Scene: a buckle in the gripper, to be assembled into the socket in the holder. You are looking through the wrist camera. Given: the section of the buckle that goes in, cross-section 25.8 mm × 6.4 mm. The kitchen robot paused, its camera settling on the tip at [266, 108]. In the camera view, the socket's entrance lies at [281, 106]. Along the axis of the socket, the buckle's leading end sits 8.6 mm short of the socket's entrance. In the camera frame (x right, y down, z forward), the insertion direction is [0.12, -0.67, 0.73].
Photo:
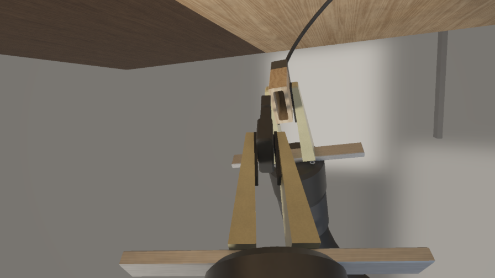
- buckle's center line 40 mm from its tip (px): [265, 147]
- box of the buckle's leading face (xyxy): [261, 95, 272, 121]
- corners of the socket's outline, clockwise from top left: [272, 91], [283, 90], [288, 119], [279, 120]
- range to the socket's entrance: 19.7 cm
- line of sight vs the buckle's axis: 37°
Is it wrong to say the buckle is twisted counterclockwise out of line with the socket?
Yes
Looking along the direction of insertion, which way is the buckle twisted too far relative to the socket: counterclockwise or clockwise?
clockwise
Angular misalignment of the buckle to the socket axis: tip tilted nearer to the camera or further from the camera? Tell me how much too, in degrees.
nearer, 1°
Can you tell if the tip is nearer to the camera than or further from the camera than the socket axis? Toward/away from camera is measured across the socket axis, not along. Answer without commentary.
nearer
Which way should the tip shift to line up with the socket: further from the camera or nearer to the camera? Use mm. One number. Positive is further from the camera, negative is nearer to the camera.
3.1
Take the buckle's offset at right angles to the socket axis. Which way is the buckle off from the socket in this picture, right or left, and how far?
Left, 10.3 mm
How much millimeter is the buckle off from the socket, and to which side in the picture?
10.3 mm to the left
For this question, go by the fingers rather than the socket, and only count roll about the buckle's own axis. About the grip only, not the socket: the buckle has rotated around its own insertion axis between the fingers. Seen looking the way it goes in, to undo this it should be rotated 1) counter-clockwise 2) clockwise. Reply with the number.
2
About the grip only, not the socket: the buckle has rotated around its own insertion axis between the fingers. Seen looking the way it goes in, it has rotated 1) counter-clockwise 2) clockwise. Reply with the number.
1
